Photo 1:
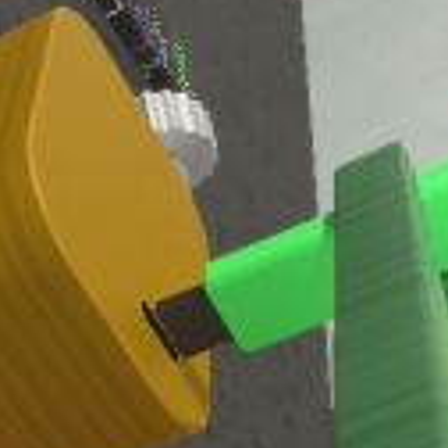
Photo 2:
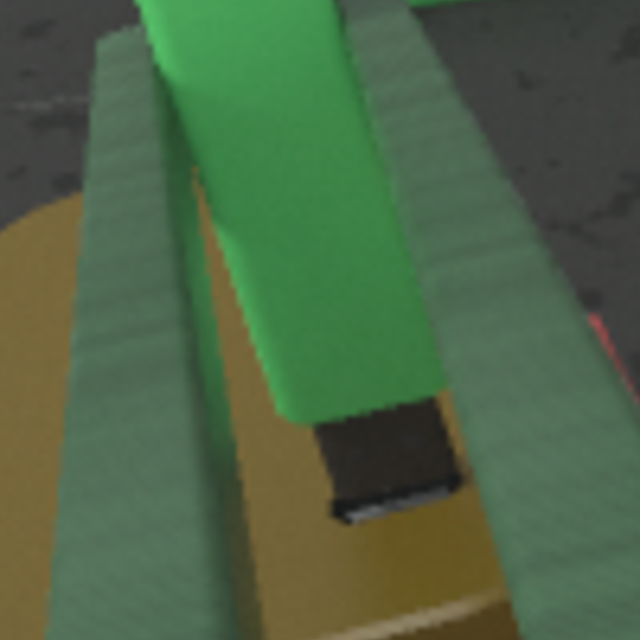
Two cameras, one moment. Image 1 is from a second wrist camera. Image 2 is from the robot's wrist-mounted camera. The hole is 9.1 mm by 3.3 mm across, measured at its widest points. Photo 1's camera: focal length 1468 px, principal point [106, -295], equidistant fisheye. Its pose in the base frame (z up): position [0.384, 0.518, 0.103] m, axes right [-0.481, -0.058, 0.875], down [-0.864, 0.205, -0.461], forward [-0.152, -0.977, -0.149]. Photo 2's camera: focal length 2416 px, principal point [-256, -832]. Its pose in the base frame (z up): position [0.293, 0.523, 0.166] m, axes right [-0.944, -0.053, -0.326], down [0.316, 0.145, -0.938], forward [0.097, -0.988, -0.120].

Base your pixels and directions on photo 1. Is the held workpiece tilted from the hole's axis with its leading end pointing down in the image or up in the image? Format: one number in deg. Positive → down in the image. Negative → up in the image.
-1

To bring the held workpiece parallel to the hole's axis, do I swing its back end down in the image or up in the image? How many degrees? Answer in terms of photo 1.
1° up

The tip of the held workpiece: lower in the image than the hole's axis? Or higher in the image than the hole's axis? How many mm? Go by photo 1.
0.3 mm lower

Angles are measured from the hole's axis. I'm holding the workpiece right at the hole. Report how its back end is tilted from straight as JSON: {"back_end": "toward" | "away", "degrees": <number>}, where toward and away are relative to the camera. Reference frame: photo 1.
{"back_end": "toward", "degrees": 2}

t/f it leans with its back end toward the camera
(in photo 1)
true
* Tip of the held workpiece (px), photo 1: [170, 331]
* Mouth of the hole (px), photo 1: [160, 332]
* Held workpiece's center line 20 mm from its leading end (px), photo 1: [328, 267]
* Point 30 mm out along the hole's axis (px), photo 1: [398, 228]
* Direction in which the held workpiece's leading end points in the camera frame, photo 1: [-0.87, 0.45, 0.19]
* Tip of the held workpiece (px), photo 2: [395, 477]
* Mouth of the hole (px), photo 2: [395, 493]
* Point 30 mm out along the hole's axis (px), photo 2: [257, 83]
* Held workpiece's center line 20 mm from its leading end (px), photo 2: [307, 212]
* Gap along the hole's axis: 1.1 mm
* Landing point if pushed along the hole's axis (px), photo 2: [400, 491]
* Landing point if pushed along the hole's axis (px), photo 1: [161, 334]

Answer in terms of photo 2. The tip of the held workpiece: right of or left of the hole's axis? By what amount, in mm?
0.3 mm right
